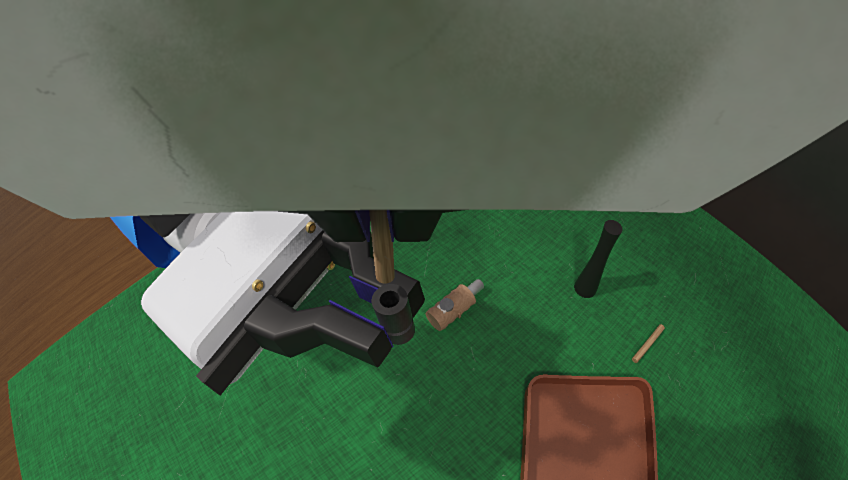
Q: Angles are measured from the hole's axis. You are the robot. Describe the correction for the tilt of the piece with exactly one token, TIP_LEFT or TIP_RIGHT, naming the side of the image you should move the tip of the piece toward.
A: TIP_RIGHT
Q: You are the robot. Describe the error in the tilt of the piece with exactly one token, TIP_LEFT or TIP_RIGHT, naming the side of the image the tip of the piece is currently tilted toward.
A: TIP_LEFT
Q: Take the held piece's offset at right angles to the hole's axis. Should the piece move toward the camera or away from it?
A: toward
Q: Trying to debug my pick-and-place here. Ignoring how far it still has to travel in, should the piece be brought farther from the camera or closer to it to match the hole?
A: Closer
